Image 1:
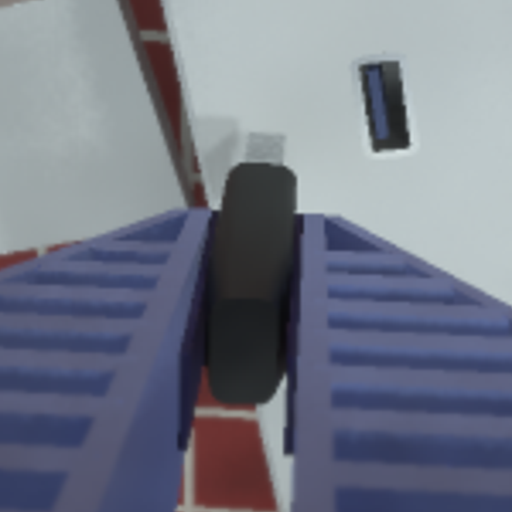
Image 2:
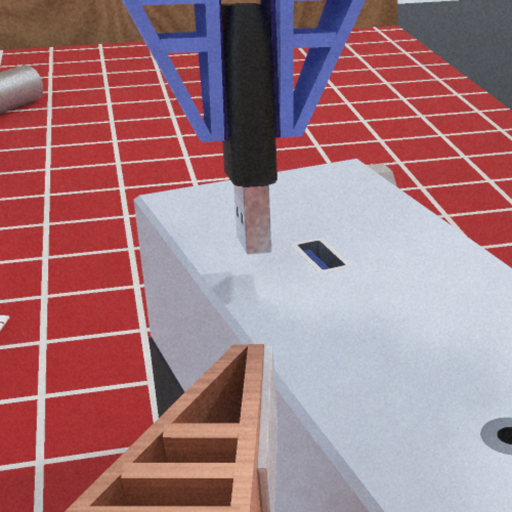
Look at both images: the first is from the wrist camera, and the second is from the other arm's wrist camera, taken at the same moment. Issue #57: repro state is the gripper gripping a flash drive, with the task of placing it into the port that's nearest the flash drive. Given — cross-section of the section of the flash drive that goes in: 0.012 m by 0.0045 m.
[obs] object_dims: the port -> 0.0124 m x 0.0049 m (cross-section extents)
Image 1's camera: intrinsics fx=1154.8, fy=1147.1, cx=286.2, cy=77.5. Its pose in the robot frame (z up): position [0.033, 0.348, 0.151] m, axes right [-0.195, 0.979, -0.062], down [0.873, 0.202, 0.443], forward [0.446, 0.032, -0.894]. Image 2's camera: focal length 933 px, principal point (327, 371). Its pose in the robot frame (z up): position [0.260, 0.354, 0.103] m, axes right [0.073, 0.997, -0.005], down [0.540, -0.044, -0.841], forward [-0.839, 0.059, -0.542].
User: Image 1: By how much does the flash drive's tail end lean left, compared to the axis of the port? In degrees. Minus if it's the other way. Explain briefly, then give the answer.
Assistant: Leading end at (265, 179)
30 mm back along its center line: (250, 297)
If it were straight, that would be at (241, 339)
The difference has a component of 7.3 px right
At about 10.35 px/mm, that's 7.3 / 10.35 = 0.7 mm
Its tail end leans asin(0.7 / 30) = 1° that way, so its leading end points left
So: -1
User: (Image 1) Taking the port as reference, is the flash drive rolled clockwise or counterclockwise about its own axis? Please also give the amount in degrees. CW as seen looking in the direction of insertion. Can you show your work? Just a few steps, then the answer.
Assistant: Across its leading end, its midline runs from (247, 178) to (284, 180)
Matched to the port, that would run from (247, 181) to (284, 176)
So it's rolled about 11° clockwise
So: 11° clockwise
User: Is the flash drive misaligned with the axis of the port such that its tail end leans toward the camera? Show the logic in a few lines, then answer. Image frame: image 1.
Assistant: If it were straight, the flash drive would be seen about 32° from end-on
It's seen about 22° from end-on
Its tail end leans 32 - 22 = 10° toward the camera, so its leading end points away from the camera
So: Yes
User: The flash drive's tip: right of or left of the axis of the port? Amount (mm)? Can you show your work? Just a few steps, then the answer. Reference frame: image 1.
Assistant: Leading end at (265, 179), port at (385, 107)
Gap along the axis ≈ 6.9 mm
Pushed straight in, it lands at (270, 150)
Its miss has a component of 112.1 px left
Scale that way ≈ 8.05 px/mm
Offset = 112.1 / 8.05 = 13.9 mm
So: 13.9 mm left
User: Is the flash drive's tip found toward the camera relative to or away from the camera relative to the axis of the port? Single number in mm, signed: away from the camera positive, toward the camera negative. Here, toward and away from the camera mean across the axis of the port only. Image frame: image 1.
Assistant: 7.3
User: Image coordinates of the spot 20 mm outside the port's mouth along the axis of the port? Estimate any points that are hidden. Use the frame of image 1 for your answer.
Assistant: (387, 193)
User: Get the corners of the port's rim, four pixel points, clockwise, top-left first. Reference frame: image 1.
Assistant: (358, 64), (399, 59), (411, 148), (371, 152)
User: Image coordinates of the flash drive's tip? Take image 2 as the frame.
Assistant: (253, 245)
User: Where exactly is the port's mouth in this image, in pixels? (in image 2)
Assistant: (320, 254)
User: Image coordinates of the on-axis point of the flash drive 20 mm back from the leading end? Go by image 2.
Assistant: (248, 131)
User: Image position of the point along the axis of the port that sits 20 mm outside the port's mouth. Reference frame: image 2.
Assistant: (319, 154)
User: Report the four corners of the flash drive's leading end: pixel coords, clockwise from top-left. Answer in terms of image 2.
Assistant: (236, 237), (260, 235), (272, 253), (246, 255)
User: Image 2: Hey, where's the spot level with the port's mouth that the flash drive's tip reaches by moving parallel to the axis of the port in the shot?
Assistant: (255, 279)
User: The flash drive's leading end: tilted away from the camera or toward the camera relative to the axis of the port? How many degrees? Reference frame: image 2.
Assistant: 9° toward
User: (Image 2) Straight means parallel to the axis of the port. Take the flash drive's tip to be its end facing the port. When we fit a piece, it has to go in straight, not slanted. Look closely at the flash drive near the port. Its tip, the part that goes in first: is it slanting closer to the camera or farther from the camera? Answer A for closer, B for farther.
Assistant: A
